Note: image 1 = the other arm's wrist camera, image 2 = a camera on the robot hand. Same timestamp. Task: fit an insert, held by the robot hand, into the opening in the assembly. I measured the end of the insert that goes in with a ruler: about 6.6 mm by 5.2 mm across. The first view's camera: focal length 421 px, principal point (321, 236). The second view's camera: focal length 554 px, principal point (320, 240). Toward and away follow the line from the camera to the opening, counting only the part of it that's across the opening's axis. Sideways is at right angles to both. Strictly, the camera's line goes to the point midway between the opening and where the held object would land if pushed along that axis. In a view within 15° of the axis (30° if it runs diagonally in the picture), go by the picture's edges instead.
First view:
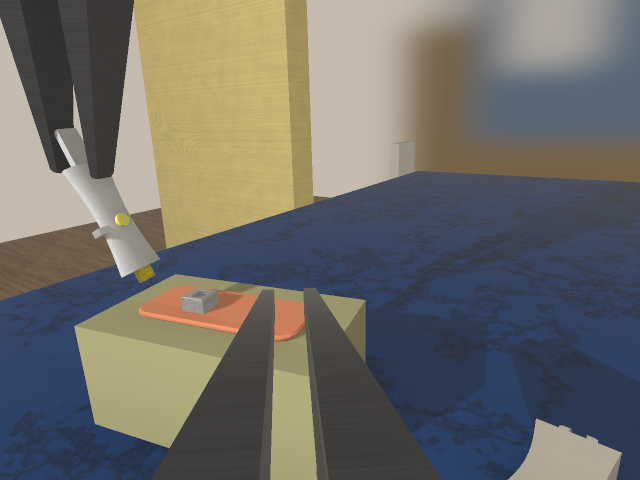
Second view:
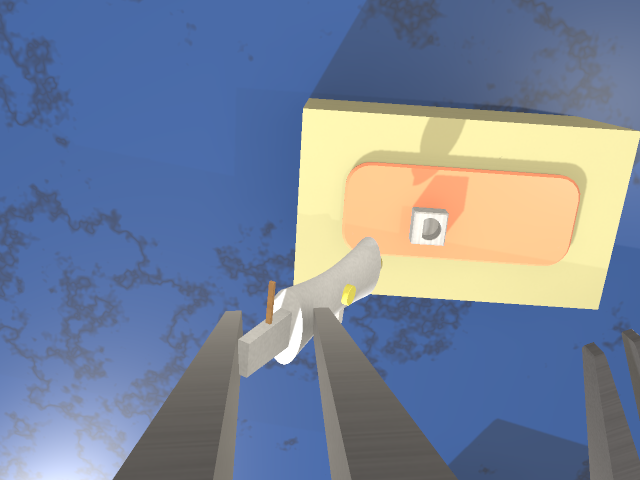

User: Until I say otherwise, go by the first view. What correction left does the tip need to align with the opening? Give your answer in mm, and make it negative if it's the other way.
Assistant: -18.7

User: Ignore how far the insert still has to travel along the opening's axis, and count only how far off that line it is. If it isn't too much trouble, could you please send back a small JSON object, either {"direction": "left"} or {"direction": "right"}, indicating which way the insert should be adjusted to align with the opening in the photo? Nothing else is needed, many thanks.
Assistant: {"direction": "right"}

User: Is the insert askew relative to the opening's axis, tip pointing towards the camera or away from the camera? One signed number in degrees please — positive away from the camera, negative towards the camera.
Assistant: -19

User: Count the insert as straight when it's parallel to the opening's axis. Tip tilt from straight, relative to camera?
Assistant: 19° toward the camera.

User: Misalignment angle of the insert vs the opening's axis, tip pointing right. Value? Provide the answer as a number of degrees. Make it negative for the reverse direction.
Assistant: +20
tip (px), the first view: (147, 279)
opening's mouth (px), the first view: (199, 293)
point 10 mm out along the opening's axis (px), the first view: (196, 270)
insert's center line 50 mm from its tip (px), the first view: (84, 166)
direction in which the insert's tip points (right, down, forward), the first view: [0.45, 0.89, 0.09]
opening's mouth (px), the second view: (429, 229)
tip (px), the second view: (372, 261)
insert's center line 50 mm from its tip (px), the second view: (283, 328)
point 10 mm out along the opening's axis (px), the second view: (435, 239)
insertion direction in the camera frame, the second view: [0.02, -0.31, 0.95]
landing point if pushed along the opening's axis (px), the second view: (370, 253)
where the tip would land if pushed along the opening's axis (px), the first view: (150, 296)
